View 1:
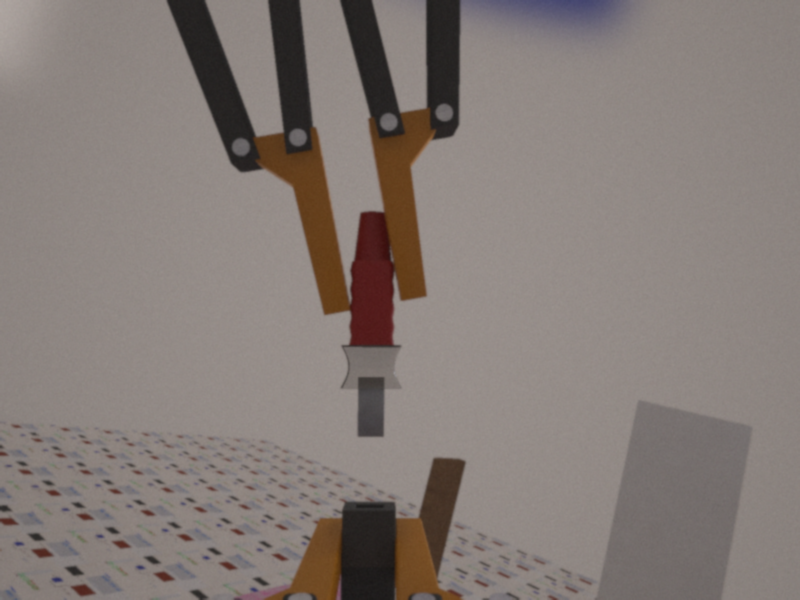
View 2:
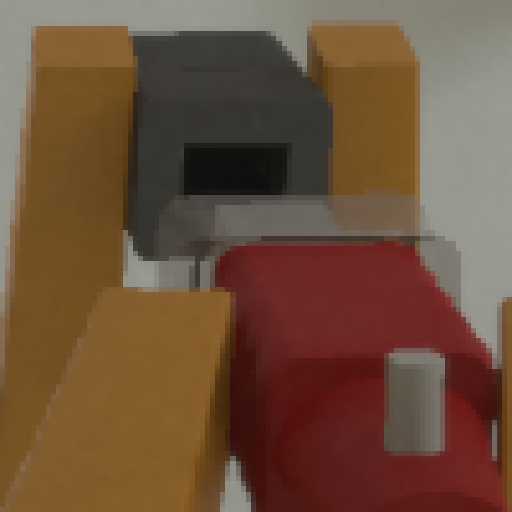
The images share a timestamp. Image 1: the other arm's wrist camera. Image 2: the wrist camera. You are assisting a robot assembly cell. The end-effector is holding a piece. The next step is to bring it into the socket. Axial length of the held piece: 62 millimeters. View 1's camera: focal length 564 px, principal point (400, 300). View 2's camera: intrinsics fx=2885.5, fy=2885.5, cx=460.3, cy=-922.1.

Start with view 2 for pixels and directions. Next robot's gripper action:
It's lined up and straight, so guide it straight in.
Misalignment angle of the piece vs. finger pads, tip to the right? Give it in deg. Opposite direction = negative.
-11
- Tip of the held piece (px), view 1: (370, 436)
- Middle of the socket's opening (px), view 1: (369, 505)
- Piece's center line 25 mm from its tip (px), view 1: (371, 343)
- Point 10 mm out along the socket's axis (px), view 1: (370, 467)
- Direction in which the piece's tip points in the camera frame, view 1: [0.00, 0.99, -0.14]
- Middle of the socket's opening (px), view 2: (234, 178)
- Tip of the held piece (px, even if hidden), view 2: (266, 234)
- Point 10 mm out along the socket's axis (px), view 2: (251, 208)
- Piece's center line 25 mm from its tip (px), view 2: (319, 331)
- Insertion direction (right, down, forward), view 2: [-0.19, 0.17, 0.97]
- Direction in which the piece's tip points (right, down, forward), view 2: [-0.18, 0.17, 0.97]
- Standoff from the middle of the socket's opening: 18.1 mm
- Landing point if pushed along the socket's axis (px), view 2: (235, 179)
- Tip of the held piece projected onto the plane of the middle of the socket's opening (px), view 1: (369, 505)
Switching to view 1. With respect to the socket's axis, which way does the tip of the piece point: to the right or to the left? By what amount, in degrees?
0°
